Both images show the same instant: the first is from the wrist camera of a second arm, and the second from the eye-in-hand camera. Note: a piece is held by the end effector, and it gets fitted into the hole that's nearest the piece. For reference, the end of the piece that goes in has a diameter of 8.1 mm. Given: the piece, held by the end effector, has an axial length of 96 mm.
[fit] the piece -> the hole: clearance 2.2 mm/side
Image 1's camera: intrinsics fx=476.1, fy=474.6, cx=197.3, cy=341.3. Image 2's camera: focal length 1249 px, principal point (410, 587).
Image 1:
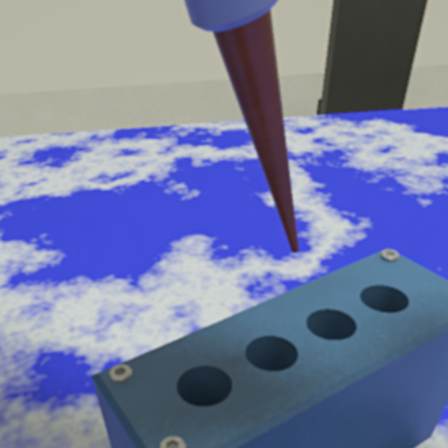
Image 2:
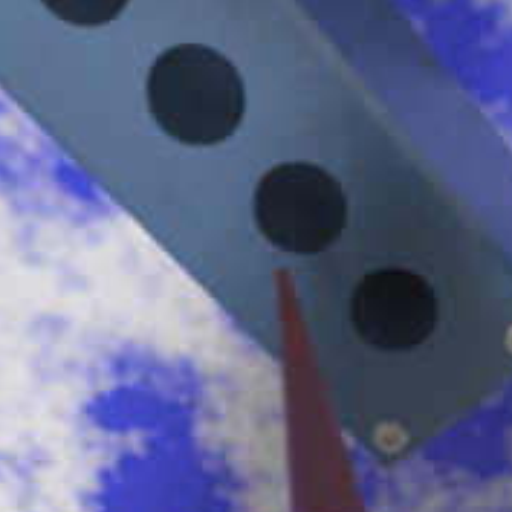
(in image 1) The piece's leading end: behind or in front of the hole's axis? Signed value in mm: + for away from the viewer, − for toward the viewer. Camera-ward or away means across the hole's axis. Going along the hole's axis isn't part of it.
-0.8
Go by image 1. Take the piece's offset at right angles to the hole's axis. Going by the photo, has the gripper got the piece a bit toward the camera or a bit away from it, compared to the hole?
A bit toward the camera, 0.8 mm.
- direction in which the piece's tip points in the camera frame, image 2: [-0.18, -0.77, 0.61]
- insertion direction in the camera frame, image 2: [0.02, -0.60, 0.80]
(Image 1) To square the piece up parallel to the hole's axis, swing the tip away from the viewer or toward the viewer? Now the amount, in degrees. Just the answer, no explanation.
toward, 12 deg
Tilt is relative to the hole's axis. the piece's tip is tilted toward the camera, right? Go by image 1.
no
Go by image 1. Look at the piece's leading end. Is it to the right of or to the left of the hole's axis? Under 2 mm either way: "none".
right
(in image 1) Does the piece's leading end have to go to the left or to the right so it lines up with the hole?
left
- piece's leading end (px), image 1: (295, 250)
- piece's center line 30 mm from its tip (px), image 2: (318, 464)
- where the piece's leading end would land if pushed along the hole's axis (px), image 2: (304, 187)
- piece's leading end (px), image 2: (282, 273)
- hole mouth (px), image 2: (299, 208)
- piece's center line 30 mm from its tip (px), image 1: (260, 101)
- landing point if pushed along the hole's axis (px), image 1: (283, 356)
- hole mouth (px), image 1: (271, 352)
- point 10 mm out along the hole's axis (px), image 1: (274, 320)
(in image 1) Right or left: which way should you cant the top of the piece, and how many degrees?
Right, 14 degrees
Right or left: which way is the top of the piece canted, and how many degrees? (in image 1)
Left, 14 degrees
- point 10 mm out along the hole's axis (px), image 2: (292, 237)
